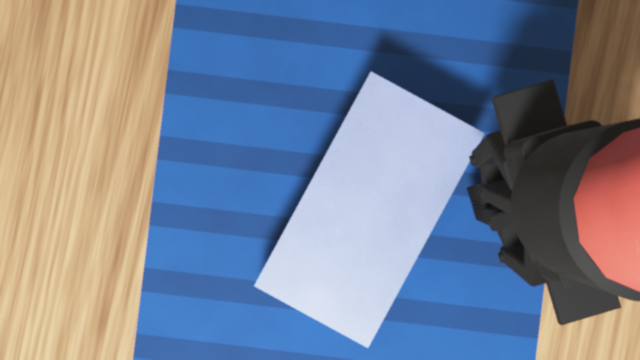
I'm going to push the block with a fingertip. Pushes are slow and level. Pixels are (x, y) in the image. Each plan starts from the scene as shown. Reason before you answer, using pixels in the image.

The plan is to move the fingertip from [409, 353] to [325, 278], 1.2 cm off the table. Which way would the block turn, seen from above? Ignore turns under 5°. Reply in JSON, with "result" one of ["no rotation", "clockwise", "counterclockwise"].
Center of mass: [367, 208]
Looking along the push, its line passes 3.9 cm left of the center of mass.
Pushing on the left turns it clockwise.
Answer: {"result": "clockwise"}

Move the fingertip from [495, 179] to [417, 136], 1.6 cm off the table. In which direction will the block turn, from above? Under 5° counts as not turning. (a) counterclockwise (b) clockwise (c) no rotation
Center of mass: [367, 208]
Looking along the push, its line passes 4.2 cm right of the center of mass.
Pushing on the right turns it counterclockwise.
Answer: a

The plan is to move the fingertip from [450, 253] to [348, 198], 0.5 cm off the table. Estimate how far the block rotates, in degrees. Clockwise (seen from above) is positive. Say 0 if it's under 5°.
Center of mass: [367, 208]
The line of the push goes through the center of mass.
That leaves almost no lever to turn it.
Answer: 0

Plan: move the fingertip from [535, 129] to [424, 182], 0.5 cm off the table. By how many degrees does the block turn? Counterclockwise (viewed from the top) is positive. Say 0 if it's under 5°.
Center of mass: [367, 208]
Looking along the push, its line passes 0.1 cm left of the center of mass.
The fingertip meets that side 54° from head-on, so it slides along it, and the force ends up right of the center of mass.
That turns it counterclockwise.
Answer: 6

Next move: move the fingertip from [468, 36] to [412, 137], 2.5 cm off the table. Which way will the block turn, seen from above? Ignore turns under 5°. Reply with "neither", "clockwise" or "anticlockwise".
Center of mass: [367, 208]
Looking along the push, its line passes 0.3 cm left of the center of mass.
That leaves almost no lever to turn it.
Answer: neither
